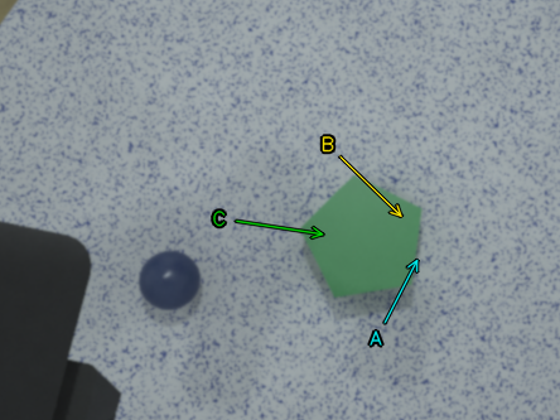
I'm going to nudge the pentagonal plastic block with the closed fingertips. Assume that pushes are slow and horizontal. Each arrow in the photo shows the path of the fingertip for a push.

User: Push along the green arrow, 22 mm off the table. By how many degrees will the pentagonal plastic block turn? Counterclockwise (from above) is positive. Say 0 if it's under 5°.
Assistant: 0
